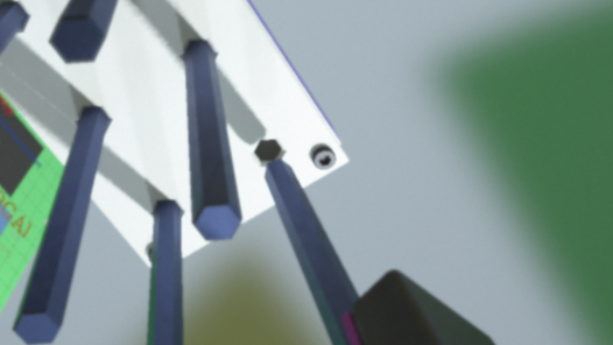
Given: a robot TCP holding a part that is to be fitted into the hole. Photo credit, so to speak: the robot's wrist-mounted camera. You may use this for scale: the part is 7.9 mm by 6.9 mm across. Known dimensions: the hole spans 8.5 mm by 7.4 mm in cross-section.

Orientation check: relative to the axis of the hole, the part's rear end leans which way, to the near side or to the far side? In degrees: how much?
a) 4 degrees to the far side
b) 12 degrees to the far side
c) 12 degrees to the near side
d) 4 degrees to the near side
d
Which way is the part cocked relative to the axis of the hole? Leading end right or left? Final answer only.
Left
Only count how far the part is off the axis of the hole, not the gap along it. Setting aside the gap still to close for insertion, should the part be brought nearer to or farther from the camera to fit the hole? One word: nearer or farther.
nearer
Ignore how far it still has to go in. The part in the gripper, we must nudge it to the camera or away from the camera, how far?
To the camera, 1 mm.
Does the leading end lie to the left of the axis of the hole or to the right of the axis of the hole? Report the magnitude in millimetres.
1 mm right
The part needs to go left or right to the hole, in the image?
Left
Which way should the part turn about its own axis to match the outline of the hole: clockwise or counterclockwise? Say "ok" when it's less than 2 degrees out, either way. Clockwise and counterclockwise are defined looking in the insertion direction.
Clockwise
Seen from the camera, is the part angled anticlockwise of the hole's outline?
Yes
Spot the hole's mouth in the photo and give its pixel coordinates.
x=268, y=152
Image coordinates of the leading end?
x=277, y=170
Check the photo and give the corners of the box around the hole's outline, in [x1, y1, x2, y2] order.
[254, 140, 282, 164]
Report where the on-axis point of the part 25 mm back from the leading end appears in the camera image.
x=300, y=221
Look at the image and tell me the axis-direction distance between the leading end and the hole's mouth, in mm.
9
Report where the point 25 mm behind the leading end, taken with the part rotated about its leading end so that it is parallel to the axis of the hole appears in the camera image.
x=295, y=231
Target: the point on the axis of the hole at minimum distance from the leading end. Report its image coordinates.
x=273, y=169
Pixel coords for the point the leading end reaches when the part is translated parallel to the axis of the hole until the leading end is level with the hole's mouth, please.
x=272, y=153
